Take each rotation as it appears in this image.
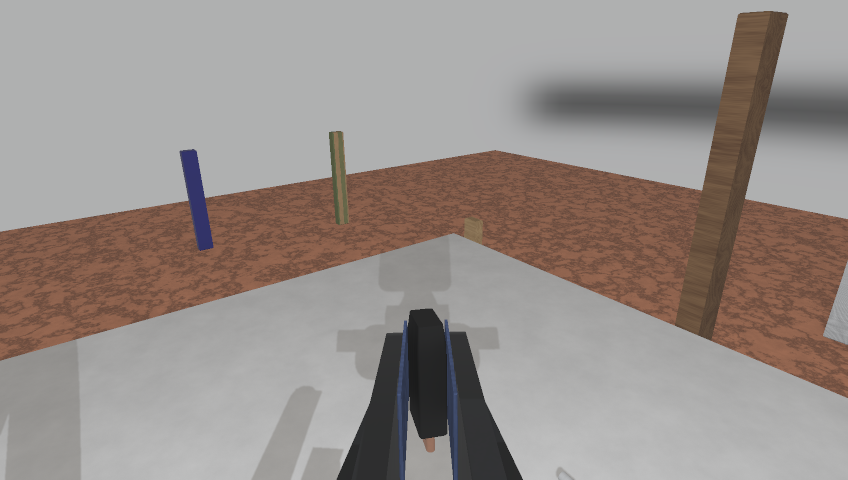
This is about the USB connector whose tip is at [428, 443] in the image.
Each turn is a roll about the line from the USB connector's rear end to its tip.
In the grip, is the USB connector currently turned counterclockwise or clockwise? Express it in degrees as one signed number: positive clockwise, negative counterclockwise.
-13
